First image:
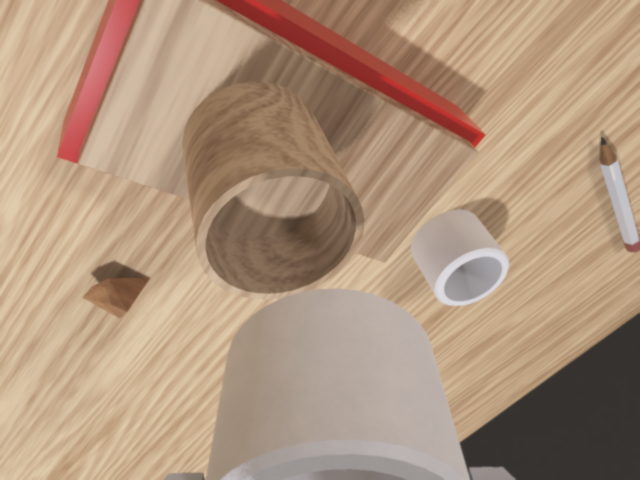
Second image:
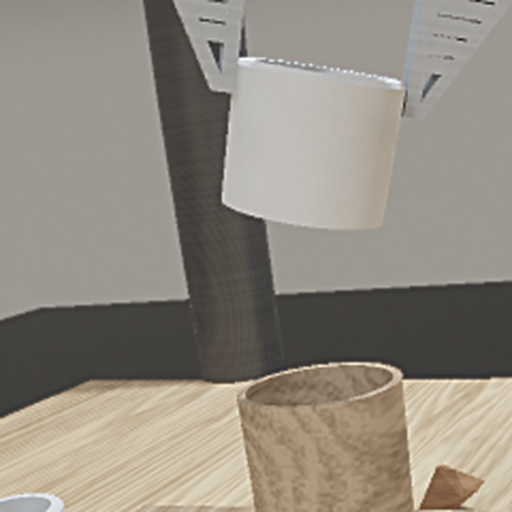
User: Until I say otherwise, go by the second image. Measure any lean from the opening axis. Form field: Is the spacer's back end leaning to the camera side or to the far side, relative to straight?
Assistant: The back end leans 7° to the camera side.

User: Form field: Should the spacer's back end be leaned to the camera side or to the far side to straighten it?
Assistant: The back end should be leaned 7° to the far side.

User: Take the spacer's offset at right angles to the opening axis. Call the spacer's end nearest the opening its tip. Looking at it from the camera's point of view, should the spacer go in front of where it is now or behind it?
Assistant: behind

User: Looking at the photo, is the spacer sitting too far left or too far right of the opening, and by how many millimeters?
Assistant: Too far right, 1.4 mm

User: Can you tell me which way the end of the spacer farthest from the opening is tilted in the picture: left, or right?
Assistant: Right

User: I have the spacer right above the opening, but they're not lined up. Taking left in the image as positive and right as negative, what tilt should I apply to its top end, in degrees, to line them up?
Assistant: 15°
